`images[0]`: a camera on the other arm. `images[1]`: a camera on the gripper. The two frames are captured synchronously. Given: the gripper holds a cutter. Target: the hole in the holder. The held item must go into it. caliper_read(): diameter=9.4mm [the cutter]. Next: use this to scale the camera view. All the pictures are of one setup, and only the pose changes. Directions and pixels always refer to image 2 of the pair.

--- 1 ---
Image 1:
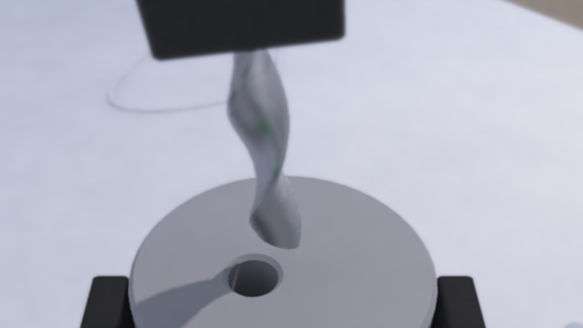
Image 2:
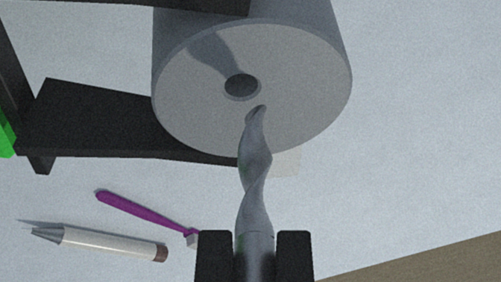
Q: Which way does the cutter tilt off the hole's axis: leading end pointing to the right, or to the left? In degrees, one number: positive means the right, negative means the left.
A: 6
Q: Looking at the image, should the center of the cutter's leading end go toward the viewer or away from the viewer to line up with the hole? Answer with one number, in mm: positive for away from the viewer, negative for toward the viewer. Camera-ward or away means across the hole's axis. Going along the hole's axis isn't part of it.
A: -5
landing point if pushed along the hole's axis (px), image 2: (253,98)
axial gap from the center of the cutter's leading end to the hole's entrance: 6 mm

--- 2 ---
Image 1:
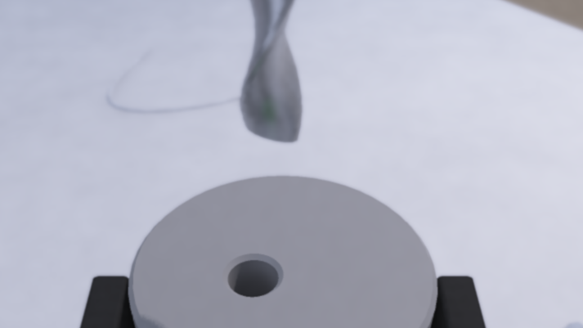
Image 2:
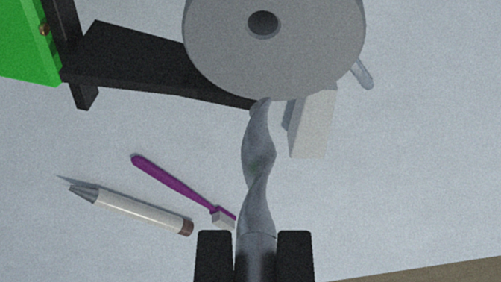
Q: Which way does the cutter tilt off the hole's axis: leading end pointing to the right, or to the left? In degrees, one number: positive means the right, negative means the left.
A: 0
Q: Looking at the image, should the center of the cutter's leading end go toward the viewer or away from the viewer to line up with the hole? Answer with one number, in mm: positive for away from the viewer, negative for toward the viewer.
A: -4
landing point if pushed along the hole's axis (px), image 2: (262,35)
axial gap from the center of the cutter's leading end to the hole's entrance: 31 mm

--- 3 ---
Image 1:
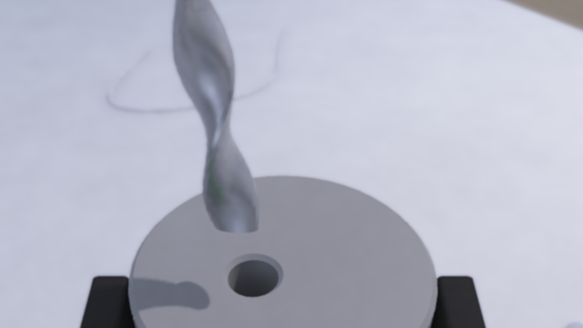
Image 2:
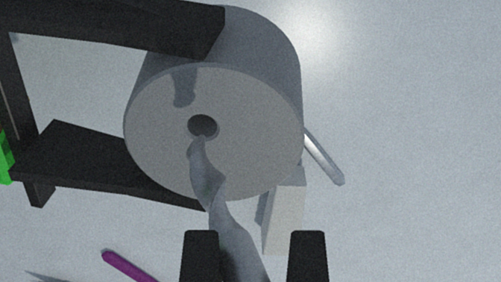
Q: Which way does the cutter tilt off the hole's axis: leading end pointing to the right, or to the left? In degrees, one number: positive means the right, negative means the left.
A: -17
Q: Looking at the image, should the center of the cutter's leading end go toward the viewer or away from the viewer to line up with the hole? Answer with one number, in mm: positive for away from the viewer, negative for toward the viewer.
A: 2
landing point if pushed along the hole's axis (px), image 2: (200,121)
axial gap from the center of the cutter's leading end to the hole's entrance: 12 mm

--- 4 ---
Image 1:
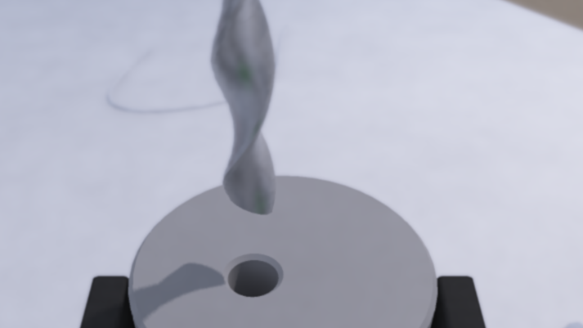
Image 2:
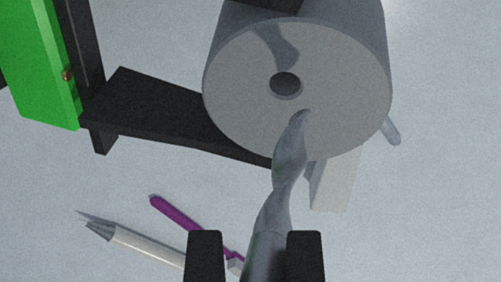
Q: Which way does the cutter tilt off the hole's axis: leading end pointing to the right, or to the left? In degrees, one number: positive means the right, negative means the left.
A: 6
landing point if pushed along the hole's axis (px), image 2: (302,87)
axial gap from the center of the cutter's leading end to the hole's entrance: 13 mm
